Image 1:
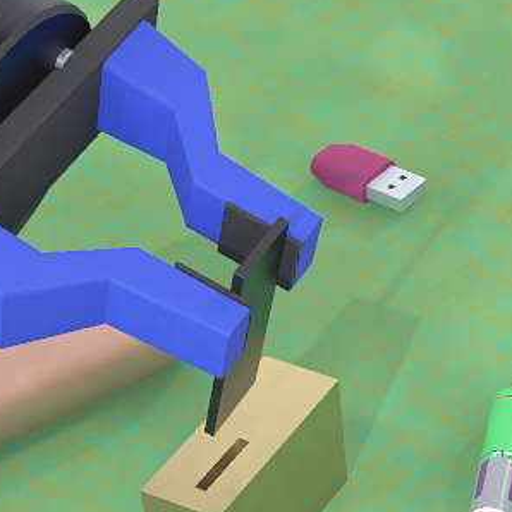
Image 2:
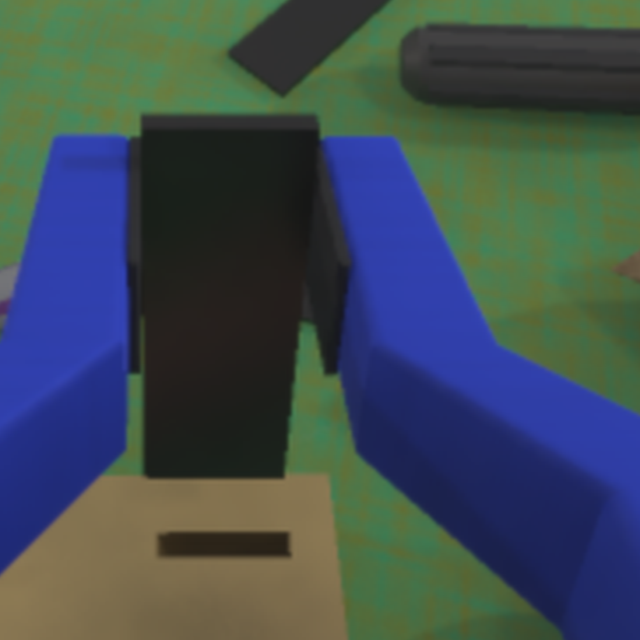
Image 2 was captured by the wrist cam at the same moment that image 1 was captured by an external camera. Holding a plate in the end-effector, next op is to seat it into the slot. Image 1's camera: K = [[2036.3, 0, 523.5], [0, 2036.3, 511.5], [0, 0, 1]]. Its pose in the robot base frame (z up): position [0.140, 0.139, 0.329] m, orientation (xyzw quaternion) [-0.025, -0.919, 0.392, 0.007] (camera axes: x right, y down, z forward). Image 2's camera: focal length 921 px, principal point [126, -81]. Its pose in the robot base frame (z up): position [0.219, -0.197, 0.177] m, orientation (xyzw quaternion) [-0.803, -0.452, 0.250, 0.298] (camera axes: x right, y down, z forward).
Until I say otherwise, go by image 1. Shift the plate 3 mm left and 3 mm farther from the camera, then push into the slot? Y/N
No. Tilt the plate's rear end 11° left and 17° farther from the camera, pivoting on its tip. Then make that move, and guide it straight in.
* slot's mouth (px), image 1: [222, 464]
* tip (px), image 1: [229, 407]
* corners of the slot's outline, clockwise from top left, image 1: [238, 437], [249, 441], [205, 491], [194, 487]
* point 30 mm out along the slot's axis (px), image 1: [206, 356]
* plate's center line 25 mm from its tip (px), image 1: [243, 337]
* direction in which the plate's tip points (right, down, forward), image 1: [-0.23, 0.52, 0.82]
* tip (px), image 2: [212, 471]
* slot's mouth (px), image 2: [222, 544]
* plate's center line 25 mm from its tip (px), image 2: [219, 329]
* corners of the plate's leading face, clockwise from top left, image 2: [142, 461], [281, 462], [284, 480], [142, 479]
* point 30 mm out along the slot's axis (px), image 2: [206, 483]
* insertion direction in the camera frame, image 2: [0.13, 0.70, 0.70]
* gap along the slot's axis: 18 mm
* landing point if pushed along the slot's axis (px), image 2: [221, 508]
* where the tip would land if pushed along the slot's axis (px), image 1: [238, 470]
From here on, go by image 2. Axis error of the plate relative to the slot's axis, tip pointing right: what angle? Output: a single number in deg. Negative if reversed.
-7
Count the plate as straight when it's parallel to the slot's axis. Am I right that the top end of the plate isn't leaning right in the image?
No
